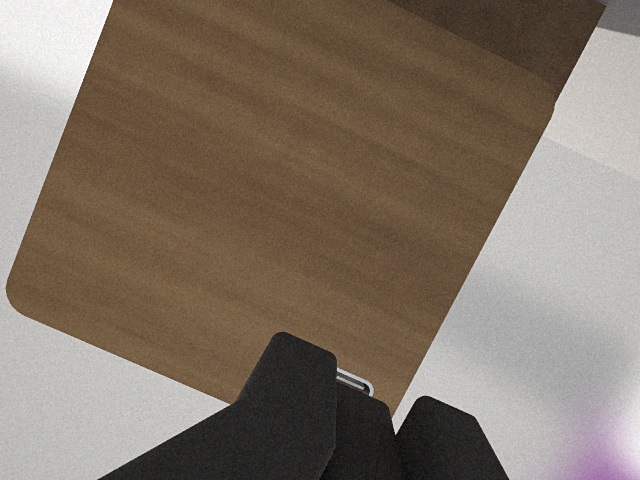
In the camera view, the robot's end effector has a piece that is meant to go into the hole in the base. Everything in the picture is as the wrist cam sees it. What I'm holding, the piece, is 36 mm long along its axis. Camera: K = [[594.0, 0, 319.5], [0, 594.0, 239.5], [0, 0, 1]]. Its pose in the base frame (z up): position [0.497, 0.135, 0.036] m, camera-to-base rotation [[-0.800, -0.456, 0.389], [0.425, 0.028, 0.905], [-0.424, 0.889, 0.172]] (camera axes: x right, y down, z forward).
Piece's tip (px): (344, 389)
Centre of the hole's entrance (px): (345, 383)
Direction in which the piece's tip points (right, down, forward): [0.00, -0.19, 0.98]
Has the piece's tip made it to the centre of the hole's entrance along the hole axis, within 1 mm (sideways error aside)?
No
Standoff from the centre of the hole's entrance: 4.1 mm
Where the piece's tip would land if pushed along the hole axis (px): (343, 378)
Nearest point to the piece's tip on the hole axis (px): (346, 395)
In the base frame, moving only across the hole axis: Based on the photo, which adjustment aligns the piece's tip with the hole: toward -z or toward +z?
+z
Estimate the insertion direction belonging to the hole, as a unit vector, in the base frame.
[0.47, 0.88, 0.00]
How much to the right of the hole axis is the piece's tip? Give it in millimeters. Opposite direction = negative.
-0.2
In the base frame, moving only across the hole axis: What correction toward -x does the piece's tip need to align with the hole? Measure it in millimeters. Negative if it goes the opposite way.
0.5
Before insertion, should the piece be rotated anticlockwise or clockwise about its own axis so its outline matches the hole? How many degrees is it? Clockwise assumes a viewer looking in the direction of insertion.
0 deg
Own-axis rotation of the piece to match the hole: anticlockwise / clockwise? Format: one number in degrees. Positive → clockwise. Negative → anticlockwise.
0
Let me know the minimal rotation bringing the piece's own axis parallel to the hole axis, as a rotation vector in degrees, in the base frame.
[0, 0, 0]
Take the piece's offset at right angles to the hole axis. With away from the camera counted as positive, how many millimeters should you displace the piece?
0.9 mm
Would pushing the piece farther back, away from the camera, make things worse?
No
